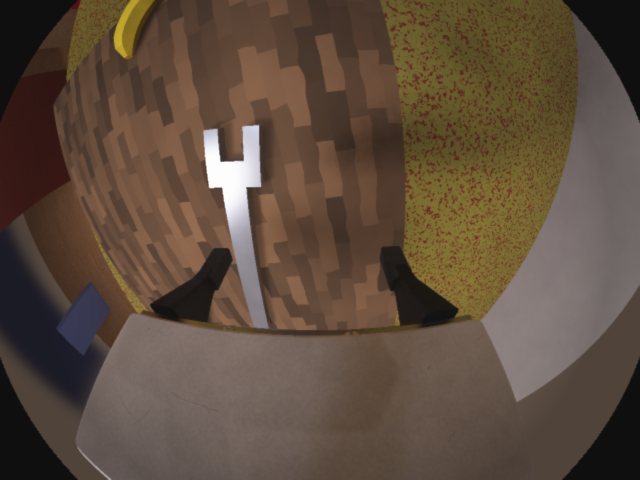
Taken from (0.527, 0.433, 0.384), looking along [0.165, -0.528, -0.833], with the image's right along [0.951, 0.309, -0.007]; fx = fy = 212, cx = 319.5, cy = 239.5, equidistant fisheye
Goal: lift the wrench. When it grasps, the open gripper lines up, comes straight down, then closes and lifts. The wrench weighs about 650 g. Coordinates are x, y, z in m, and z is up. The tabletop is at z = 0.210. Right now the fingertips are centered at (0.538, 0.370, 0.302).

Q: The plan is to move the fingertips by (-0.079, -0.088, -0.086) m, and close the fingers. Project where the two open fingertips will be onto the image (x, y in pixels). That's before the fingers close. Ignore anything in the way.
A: (189, 248) and (249, 248)

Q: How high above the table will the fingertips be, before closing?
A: 0.007 m

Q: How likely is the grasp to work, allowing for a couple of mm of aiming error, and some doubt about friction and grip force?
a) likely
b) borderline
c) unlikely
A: c
